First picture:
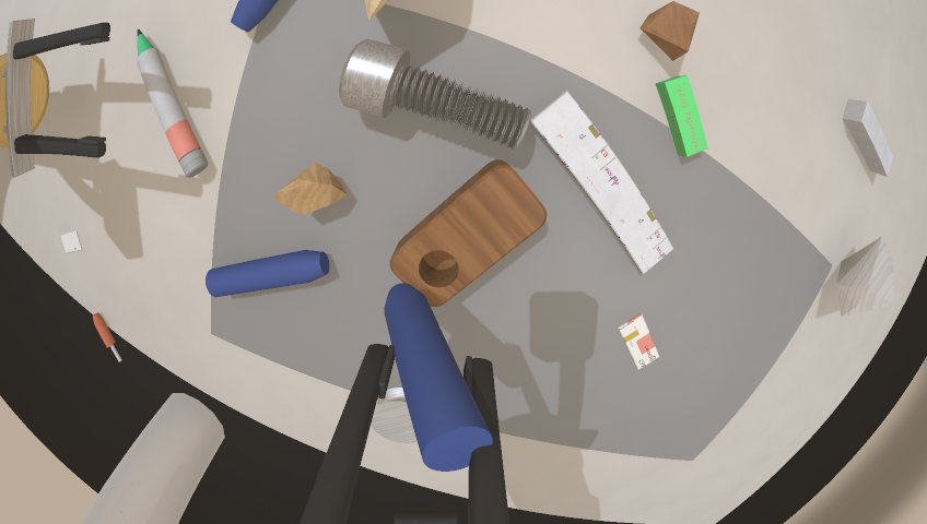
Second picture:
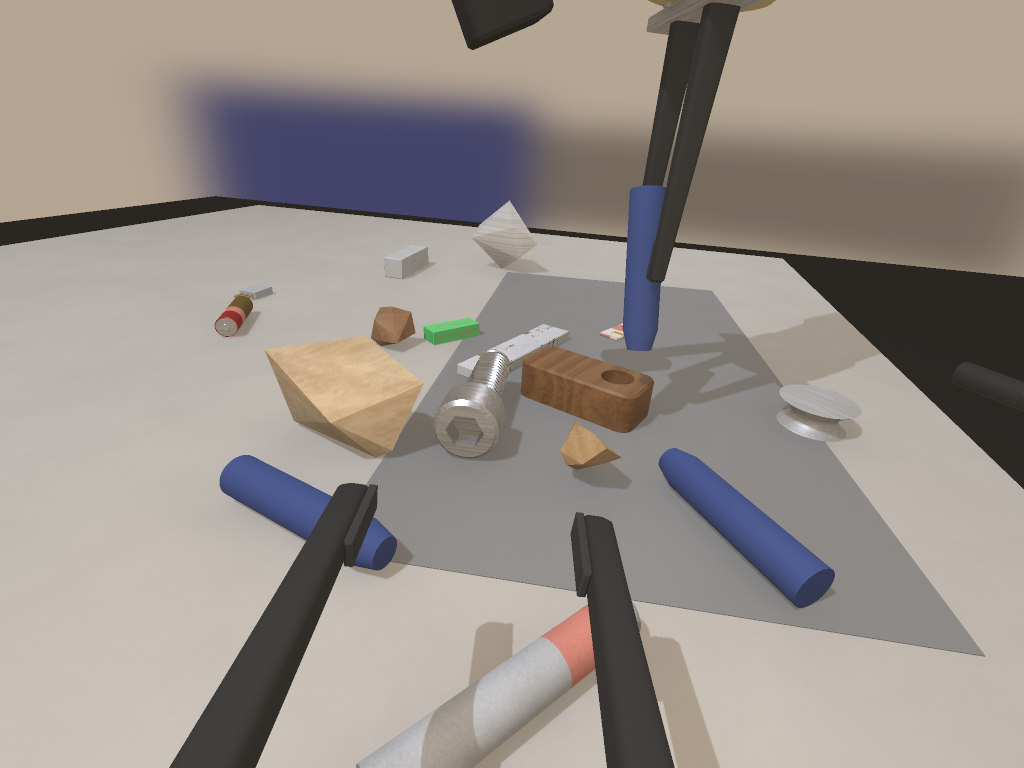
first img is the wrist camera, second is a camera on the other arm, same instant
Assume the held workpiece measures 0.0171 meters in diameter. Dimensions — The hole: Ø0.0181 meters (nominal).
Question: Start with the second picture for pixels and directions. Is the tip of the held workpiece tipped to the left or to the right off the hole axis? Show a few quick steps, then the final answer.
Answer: Tip at (638, 349)
50 mm back along its center line: (644, 247)
If it were straight, that would be at (657, 249)
The difference has a component of 12.2 px to the left
At about 2.17 px/mm, that's 12.2 / 2.17 = 5.6 mm
Its rear end leans asin(5.6 / 50) = 6° that way, so its tip points to the right
Answer: right

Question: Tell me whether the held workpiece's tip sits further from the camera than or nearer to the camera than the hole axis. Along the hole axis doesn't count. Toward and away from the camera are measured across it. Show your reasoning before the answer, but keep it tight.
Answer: The second picture: tip at (638, 349), hole at (617, 377)
The first picture: tip at (402, 296), hole at (438, 269)
Let g be the gap along the axis, d the offset away from the second picture's camera, and s the offset to the right in the second picture
s ≈ 8.3 mm
In the second picture it looks 15.2 mm out along the axis: 0.91 g + 0.41 d - 0.01 s = 15.2
In the first picture it looks -12.8 mm across the axis (right is positive): 0.95 d - 0.32 s = -12.8
Solving: g = 21.6 mm, d = -10.7 mm
Answer: nearer

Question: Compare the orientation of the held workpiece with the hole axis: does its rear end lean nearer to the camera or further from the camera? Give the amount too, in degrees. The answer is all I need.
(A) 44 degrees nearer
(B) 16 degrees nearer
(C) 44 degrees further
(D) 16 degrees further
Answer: D

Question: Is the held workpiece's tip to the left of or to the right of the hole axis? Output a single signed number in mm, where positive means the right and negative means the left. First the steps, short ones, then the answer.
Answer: Tip at (638, 349), hole at (617, 377)
Gap along the axis ≈ 21.6 mm
Pushed straight in, it lands at (632, 388)
Its miss has a component of 16.0 px to the right
Scale that way ≈ 1.92 px/mm
Offset = 16.0 / 1.92 = 8.3 mm
Answer: +8.3

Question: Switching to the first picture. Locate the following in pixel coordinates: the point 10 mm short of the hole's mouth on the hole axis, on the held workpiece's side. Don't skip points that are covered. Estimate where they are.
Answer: (437, 278)

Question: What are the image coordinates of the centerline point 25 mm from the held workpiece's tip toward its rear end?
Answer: (414, 330)

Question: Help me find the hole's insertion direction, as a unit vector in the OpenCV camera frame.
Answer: [0.02, -0.40, 0.92]

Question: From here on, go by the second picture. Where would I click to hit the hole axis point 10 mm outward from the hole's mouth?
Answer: (620, 360)

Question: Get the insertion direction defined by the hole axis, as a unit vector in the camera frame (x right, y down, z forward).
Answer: [-0.05, 0.89, 0.45]

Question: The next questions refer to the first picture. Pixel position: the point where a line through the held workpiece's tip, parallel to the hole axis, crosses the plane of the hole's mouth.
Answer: (409, 274)
